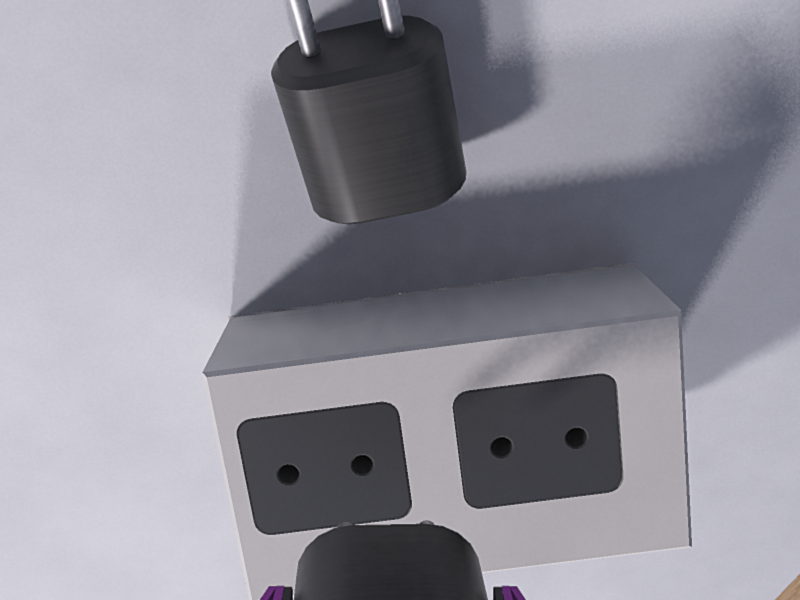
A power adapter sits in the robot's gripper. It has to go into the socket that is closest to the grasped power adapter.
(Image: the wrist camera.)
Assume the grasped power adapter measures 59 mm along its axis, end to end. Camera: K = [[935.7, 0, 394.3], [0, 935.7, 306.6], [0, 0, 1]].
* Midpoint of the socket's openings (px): (325, 469)
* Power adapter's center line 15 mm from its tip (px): (387, 563)
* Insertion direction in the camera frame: [-0.01, -0.29, 0.96]

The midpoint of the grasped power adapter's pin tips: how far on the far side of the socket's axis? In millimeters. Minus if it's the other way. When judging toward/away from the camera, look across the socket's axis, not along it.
4

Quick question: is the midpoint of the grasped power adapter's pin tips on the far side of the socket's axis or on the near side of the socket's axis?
Far side

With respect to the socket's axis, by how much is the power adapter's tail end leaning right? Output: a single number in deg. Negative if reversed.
1
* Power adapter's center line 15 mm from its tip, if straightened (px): (386, 563)
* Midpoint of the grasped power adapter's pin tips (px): (385, 528)
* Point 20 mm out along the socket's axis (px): (320, 508)
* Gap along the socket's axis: 21 mm

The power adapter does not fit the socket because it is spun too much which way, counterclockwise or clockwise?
clockwise

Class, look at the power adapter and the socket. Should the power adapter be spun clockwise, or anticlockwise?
anticlockwise
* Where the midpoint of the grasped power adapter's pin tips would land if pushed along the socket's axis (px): (385, 485)
